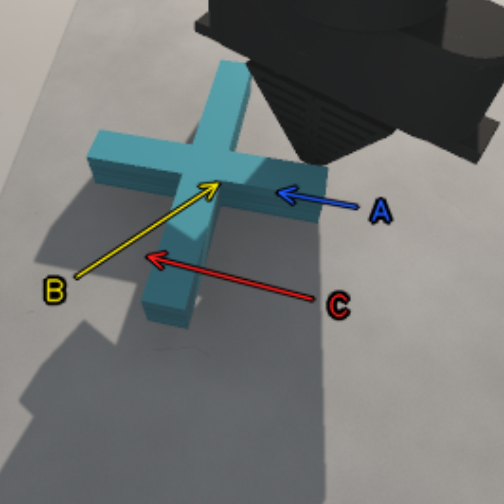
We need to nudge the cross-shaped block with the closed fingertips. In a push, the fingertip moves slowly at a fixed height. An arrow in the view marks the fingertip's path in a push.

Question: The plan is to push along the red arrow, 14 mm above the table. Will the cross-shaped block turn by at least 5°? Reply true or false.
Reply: true
